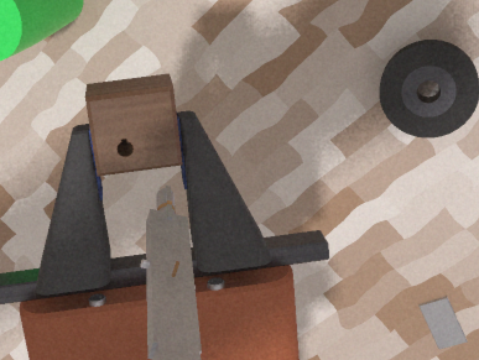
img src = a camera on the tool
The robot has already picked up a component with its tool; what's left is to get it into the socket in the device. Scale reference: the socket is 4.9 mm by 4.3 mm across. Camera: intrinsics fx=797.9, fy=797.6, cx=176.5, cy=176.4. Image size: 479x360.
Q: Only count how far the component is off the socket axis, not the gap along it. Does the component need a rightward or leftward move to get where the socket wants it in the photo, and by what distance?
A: Leftward, 8.4 mm
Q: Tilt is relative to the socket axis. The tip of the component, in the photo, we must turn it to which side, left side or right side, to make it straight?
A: left
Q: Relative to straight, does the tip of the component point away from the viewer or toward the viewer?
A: toward
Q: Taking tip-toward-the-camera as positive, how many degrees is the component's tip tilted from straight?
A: 7.8 degrees
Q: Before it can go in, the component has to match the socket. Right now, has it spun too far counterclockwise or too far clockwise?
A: clockwise
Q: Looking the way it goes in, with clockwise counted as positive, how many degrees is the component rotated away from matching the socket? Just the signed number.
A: +22.0
